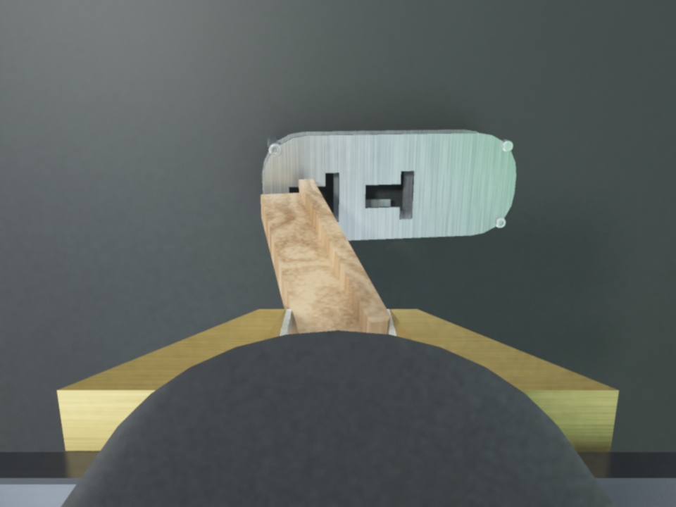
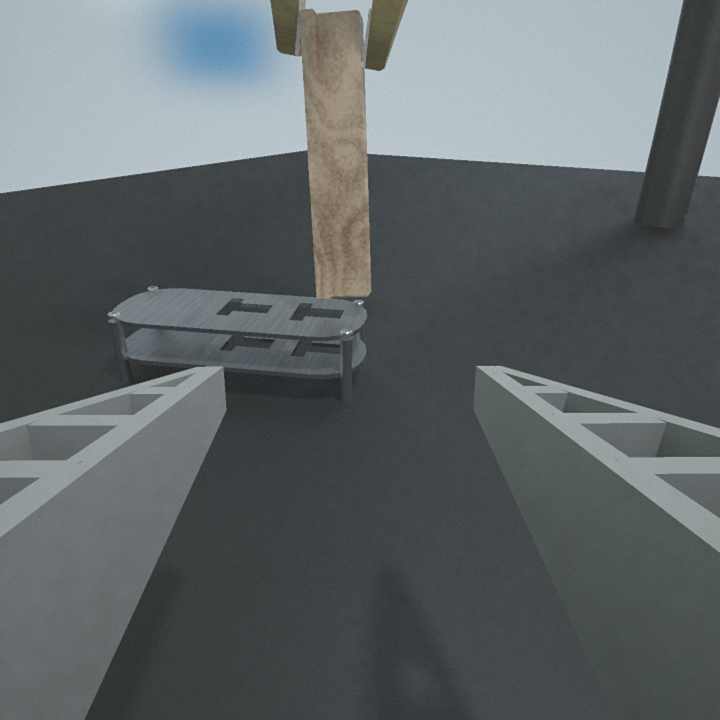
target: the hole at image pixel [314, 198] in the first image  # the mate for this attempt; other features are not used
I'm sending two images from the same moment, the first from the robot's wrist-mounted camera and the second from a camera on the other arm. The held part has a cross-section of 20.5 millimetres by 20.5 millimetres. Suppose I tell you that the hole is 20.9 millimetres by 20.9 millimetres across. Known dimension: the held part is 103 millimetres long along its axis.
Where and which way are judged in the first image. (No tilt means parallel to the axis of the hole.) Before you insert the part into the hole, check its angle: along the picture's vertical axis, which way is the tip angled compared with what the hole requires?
Up
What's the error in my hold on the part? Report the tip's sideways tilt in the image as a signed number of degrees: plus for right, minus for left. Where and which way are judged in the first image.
-4°
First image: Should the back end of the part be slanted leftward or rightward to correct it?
It should be slanted leftward.
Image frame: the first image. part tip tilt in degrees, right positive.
-4
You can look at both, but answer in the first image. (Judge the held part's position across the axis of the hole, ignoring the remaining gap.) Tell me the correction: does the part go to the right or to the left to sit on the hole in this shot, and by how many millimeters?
To the right, 11.9 millimeters
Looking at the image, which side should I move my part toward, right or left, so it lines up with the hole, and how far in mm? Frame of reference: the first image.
Right, 11.9 mm
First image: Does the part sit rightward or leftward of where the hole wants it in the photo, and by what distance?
Leftward, 11.9 mm
